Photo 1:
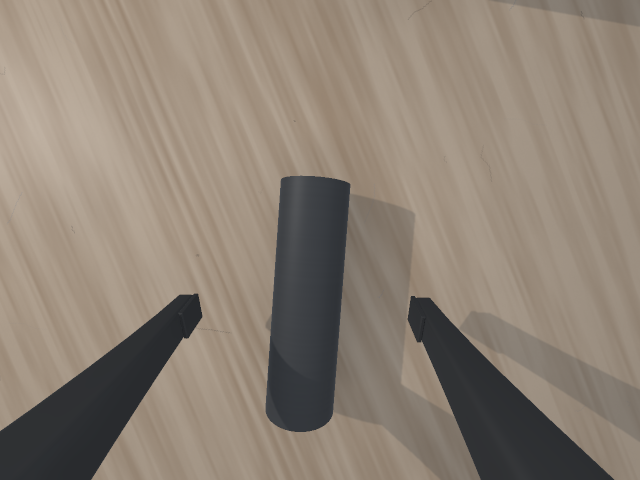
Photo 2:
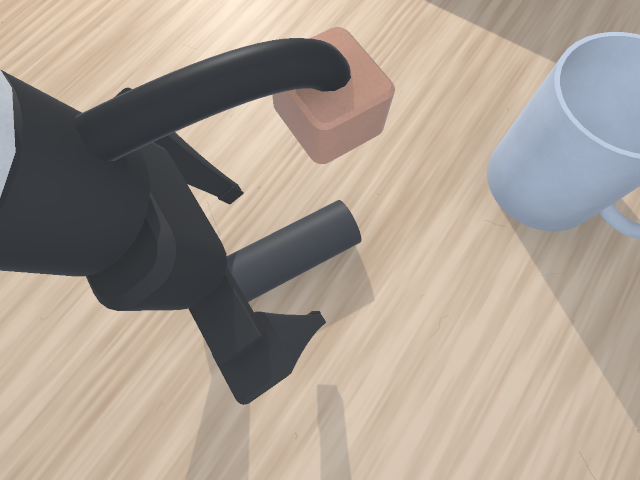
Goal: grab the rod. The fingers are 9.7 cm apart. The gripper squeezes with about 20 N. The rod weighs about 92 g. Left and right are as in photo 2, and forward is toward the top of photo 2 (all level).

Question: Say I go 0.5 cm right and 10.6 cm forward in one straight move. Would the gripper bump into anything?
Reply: Yes
